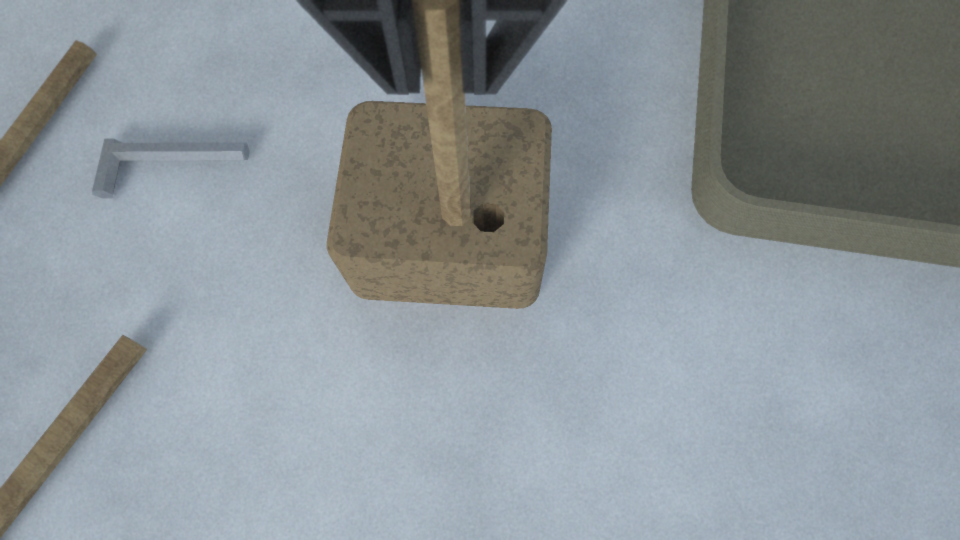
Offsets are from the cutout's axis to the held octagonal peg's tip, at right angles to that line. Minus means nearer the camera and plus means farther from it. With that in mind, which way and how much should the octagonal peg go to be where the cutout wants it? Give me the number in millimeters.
-0.9 mm

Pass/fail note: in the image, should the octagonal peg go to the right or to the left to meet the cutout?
To the right

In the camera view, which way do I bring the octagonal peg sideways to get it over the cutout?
To the right

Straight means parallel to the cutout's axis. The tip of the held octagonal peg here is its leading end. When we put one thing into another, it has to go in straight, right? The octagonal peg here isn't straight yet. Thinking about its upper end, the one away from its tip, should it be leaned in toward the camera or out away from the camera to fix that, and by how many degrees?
In toward the camera, 2 degrees.

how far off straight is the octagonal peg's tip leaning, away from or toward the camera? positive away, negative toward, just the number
-2°
